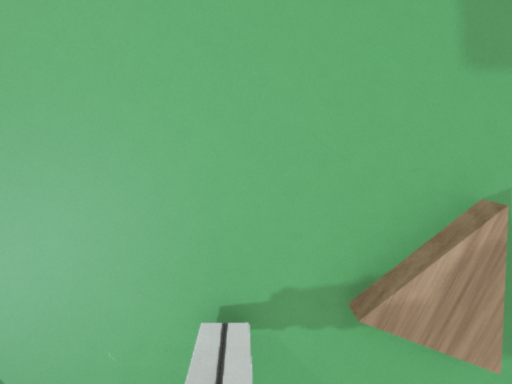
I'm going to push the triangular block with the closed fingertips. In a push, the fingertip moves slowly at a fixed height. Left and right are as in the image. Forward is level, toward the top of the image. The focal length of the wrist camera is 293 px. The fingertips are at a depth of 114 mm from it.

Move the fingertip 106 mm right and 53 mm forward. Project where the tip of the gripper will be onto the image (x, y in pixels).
(511, 198)

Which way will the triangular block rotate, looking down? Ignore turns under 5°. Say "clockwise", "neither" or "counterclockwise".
clockwise
